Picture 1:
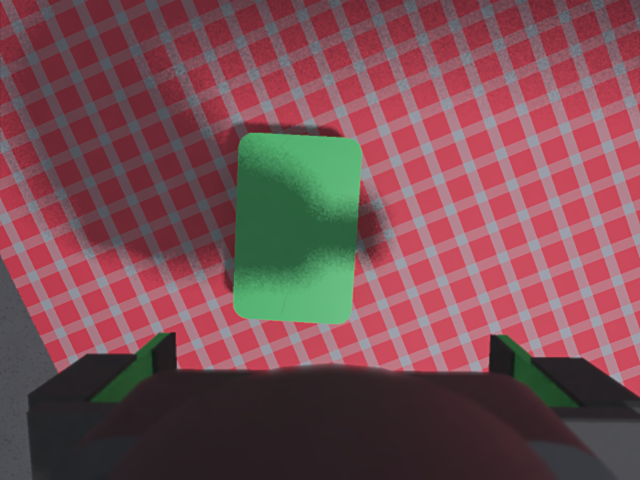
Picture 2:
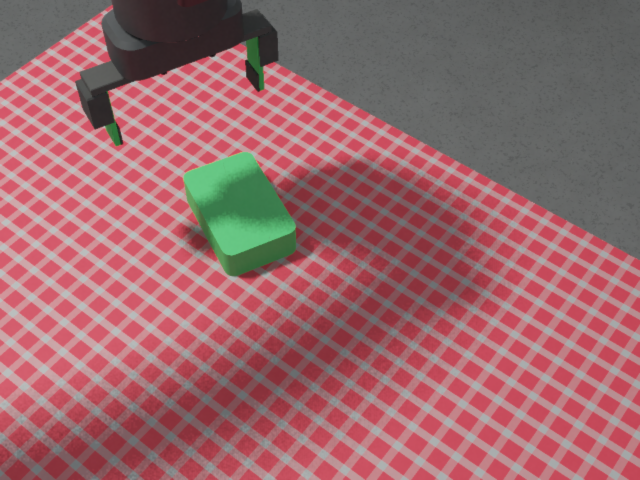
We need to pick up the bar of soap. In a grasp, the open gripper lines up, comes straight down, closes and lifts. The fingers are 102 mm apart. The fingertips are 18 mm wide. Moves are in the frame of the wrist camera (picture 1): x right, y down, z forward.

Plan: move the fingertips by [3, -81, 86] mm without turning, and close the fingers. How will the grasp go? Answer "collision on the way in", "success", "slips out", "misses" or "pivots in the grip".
success

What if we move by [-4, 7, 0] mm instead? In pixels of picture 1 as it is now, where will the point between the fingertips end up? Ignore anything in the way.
[318, 380]

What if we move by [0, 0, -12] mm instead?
[332, 369]

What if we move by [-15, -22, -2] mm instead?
[285, 294]

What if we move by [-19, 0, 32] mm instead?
[280, 338]

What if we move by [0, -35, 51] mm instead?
[328, 250]

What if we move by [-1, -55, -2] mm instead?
[327, 191]

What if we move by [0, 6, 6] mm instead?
[331, 372]
